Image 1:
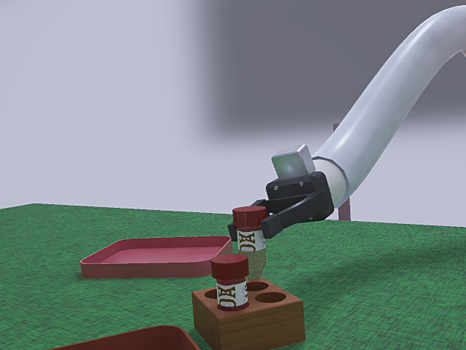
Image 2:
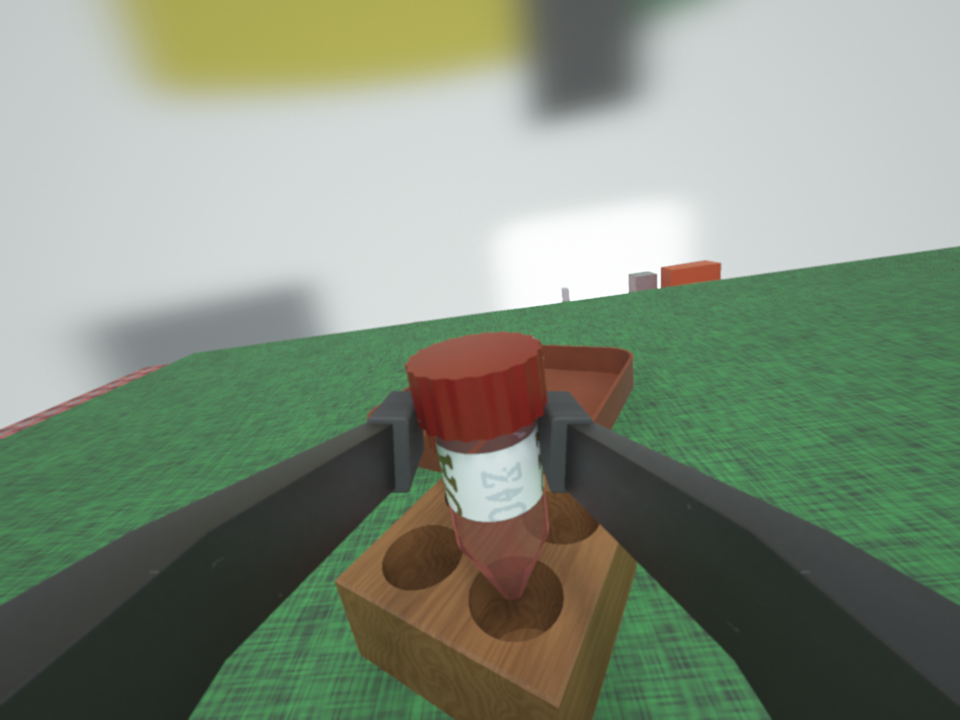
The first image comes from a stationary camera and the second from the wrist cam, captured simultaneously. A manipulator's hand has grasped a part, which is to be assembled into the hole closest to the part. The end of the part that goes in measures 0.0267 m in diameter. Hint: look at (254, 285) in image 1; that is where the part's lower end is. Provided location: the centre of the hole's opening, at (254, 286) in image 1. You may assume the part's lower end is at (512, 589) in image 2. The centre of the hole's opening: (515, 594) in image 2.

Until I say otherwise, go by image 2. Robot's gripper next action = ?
It's lined up and straight, so slide it straight in.
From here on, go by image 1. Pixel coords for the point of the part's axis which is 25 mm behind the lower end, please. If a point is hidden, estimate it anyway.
(252, 260)
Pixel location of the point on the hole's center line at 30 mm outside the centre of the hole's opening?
(251, 256)
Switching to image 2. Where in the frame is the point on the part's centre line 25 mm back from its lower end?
(501, 524)
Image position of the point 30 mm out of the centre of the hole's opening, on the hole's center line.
(502, 514)
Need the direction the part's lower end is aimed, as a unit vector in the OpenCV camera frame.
[0.15, 0.93, 0.33]
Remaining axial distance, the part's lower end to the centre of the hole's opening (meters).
0.001 m
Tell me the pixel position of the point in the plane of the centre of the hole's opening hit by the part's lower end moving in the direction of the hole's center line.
(512, 593)
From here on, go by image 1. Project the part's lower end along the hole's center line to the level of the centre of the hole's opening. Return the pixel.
(254, 286)
